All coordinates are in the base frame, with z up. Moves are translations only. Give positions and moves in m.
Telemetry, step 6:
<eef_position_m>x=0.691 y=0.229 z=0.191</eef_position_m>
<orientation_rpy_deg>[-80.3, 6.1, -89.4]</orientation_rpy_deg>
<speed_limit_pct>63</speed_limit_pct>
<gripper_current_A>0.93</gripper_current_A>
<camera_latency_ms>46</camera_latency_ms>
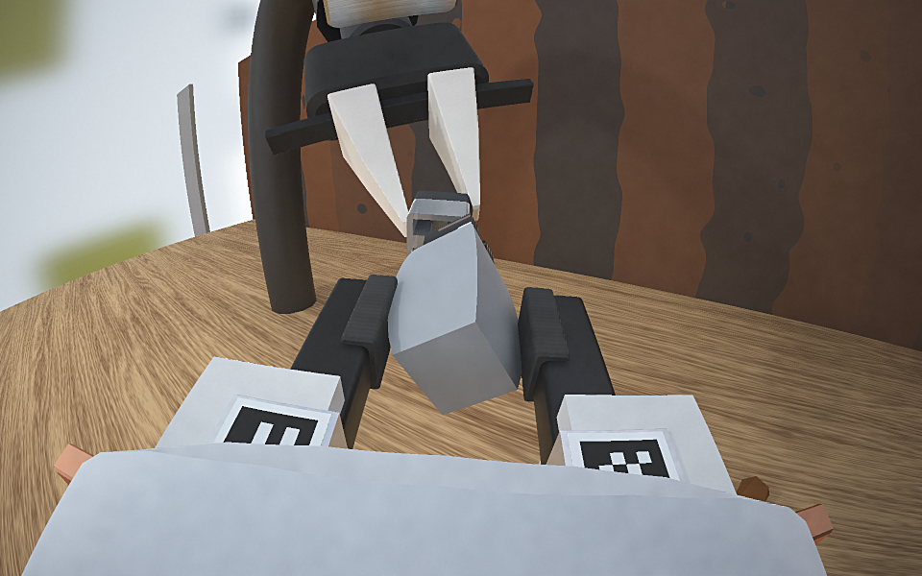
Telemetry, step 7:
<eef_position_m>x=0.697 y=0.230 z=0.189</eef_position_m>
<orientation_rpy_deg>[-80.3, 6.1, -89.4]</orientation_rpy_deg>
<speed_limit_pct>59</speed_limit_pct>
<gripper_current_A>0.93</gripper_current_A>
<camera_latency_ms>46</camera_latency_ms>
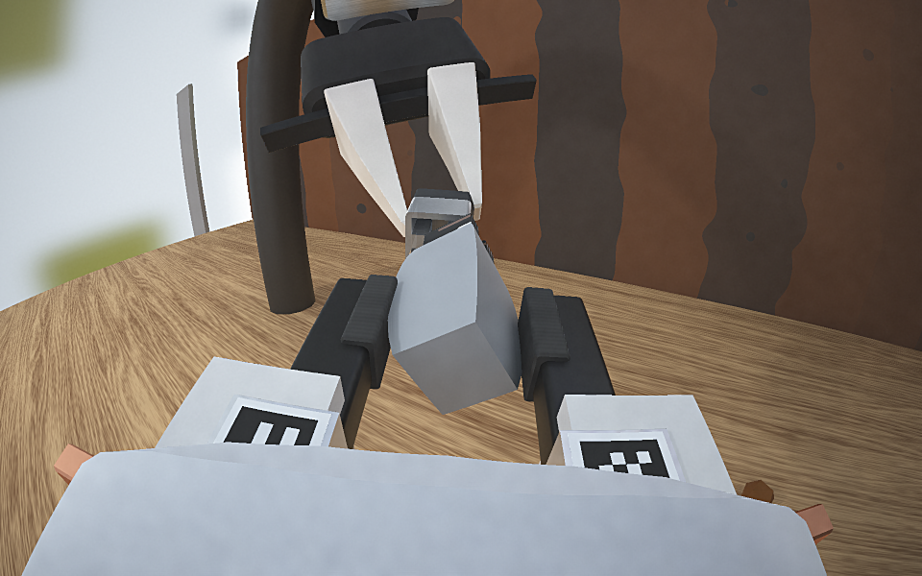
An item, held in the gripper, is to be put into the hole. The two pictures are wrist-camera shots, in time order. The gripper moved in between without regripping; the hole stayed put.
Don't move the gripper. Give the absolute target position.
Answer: x=0.697 y=0.230 z=0.189
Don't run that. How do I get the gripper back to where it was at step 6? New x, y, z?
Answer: x=0.691 y=0.229 z=0.191
